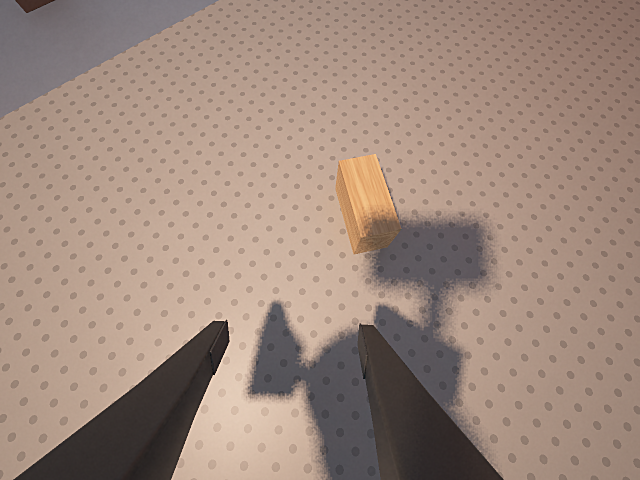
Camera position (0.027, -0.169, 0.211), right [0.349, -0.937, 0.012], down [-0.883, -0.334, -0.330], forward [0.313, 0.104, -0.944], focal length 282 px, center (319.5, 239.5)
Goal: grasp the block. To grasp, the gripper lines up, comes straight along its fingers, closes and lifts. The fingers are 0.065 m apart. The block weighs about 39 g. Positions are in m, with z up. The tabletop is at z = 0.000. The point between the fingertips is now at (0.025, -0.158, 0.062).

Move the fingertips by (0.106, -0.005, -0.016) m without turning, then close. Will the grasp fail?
Yes
